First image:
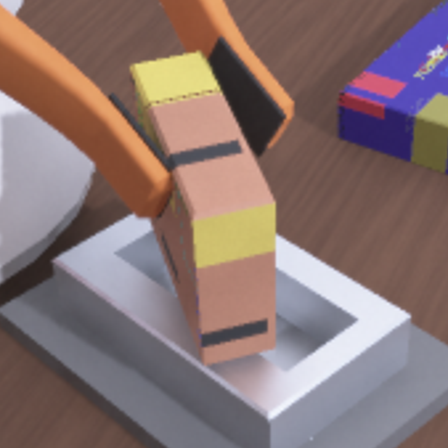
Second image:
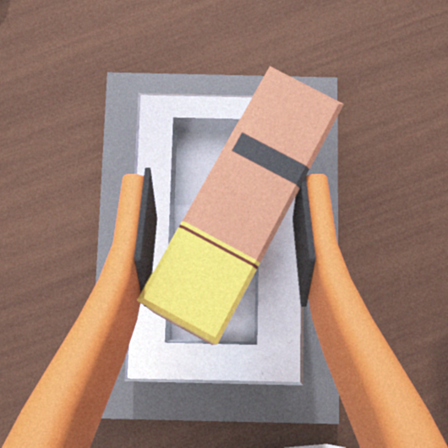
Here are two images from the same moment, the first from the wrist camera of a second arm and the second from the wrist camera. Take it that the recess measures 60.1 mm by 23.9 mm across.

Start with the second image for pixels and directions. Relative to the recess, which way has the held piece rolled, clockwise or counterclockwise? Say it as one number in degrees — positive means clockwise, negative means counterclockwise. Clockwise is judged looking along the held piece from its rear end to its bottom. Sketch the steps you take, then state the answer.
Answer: Across its bottom, its midline runs from x=207, y=224 to x=257, y=251
Matched to the recess, that would run from x=203, y=237 to x=260, y=238
So it's rolled about 27° clockwise
Answer: 27

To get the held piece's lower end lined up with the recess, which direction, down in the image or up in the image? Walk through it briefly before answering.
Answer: Bottom at x=232, y=237, recess at x=213, y=227
Gap along the axis ≈ 2.8 mm
Pushed straight in, it lands at x=232, y=239
Its miss has a component of 11.2 px down in the image
Scale that way ≈ 3.77 px/mm
Offset = 11.2 / 3.77 = 3.0 mm
Answer: Up

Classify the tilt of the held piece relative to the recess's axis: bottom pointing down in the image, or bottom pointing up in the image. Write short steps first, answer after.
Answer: Bottom at x=232, y=237
30 mm back along its center line: x=240, y=212
If it were straight, that would be at x=234, y=221
The difference has a component of 9.0 px up in the image
At about 4.72 px/mm, that's 9.0 / 4.72 = 1.9 mm
Its rear end leans asin(1.9 / 30) = 4° that way, so its bottom points down in the image
Answer: Down

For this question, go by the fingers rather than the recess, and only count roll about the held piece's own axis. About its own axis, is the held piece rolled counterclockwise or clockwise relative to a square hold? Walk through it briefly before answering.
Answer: Across its bottom, its midline runs from x=207, y=224 to x=257, y=251
Square in the fingers, that would run from x=203, y=237 to x=260, y=238
So it's rolled about 28° clockwise
Answer: Clockwise

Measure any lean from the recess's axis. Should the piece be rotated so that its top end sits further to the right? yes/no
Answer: no

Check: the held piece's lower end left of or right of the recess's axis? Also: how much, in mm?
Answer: Right, 4.8 mm

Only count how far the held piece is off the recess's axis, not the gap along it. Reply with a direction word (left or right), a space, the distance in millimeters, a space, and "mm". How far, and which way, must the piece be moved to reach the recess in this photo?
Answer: left 4.8 mm

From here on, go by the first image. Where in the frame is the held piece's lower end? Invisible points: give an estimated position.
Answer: x=207, y=280

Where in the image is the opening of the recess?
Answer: x=231, y=285

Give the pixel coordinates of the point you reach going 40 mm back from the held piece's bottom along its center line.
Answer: x=198, y=139

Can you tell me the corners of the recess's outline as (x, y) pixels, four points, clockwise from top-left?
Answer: x=113, y=253, x=185, y=210, x=359, y=319, x=286, y=372

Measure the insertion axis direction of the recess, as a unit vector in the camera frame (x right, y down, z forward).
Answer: [0.04, 0.67, 0.74]

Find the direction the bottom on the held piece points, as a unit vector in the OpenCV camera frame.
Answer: [0.03, 0.61, 0.79]

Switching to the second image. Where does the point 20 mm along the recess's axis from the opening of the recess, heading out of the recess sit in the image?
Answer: x=212, y=216

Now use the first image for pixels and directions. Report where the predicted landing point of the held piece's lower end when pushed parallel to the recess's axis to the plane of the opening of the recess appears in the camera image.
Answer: x=208, y=289
